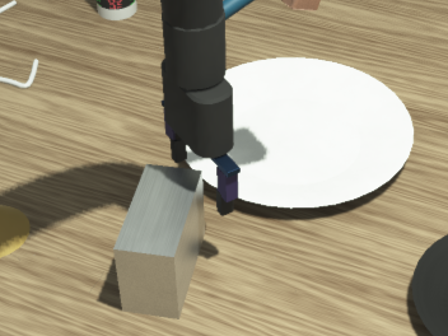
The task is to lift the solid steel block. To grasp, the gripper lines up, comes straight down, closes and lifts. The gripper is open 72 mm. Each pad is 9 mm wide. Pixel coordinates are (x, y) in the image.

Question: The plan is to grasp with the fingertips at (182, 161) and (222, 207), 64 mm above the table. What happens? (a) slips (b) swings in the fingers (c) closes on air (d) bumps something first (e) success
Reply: a
